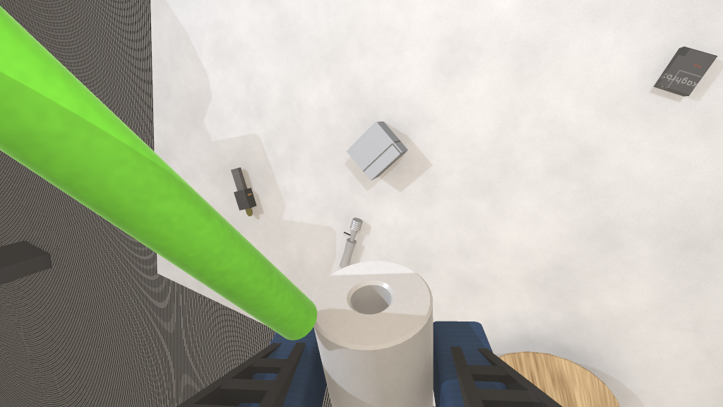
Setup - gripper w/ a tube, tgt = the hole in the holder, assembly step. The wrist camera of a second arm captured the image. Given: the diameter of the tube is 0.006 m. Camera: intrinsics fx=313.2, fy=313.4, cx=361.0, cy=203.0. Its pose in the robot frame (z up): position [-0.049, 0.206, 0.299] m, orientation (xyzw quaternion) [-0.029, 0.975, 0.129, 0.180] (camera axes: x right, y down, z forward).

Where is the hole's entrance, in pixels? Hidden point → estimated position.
(370, 296)

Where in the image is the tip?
(297, 318)

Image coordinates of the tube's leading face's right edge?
(317, 310)

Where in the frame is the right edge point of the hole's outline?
(390, 291)

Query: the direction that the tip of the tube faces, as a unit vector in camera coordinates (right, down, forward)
[0.32, 0.63, 0.71]

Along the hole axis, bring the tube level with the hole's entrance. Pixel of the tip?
(300, 326)

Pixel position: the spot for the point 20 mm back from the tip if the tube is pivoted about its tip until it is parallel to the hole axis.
(265, 190)

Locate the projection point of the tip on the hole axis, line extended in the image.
(369, 288)

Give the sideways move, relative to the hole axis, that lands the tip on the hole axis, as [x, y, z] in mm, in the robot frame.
[-7.9, -2.1, -8.2]

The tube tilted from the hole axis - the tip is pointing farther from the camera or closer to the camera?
Farther

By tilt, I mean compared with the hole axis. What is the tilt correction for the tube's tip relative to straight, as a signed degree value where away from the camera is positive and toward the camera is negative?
-19°

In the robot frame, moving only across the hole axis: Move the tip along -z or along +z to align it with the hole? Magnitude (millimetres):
8.2 mm -z

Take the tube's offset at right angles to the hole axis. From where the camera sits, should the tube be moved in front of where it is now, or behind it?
behind

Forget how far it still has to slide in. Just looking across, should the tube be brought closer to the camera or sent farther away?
farther away

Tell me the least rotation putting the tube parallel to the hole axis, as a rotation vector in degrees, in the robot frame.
[25, 0, -5]

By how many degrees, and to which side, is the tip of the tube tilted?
17° to the right

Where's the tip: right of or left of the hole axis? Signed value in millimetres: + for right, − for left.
-11.2
